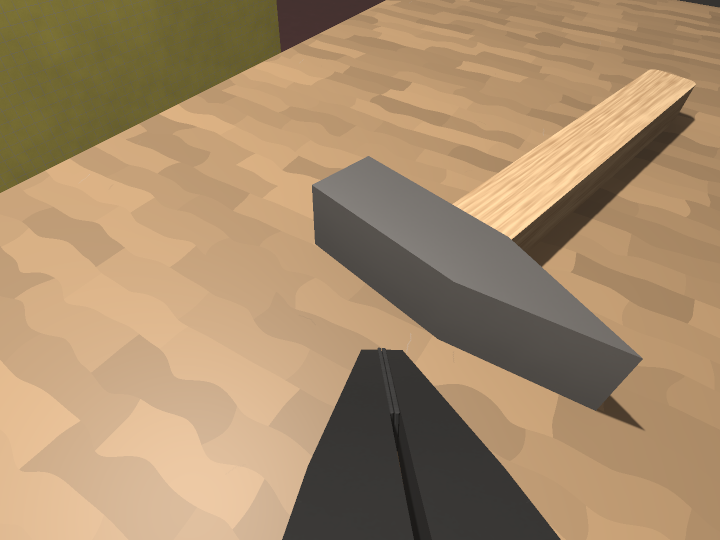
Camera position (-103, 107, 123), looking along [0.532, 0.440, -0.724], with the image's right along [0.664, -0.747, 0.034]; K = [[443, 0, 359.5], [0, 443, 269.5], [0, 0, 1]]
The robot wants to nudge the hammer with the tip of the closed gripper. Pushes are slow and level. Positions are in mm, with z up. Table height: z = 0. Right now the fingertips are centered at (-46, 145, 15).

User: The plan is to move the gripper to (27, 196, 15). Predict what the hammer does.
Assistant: It slides, and turns clockwise by about 25° (seen from above).

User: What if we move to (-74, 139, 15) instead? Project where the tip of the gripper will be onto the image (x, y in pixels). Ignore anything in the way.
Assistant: (327, 448)

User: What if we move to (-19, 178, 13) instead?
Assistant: (358, 259)

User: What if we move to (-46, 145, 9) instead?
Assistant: (379, 372)

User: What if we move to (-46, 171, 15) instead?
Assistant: (315, 312)
